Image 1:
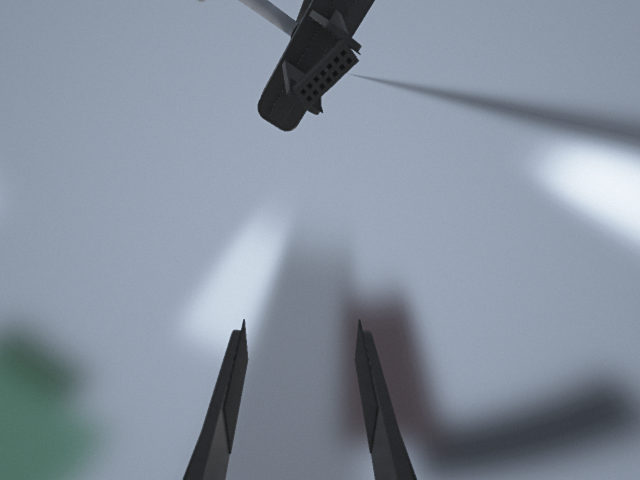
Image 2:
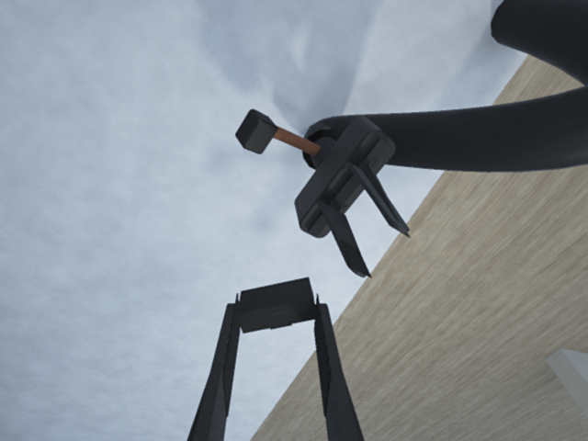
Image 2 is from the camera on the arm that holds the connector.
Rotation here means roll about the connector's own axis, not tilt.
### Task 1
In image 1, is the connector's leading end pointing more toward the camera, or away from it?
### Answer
toward
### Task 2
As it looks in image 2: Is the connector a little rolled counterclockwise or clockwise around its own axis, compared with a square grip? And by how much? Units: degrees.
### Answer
counterclockwise, 15.1 degrees
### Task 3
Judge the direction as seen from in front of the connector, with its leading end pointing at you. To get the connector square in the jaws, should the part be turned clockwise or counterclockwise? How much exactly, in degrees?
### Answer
counterclockwise, 15.1 degrees
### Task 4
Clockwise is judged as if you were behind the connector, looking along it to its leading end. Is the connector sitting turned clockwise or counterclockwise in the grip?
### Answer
counterclockwise
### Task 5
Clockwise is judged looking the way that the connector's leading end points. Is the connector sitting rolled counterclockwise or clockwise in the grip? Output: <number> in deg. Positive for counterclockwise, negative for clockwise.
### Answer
15.1
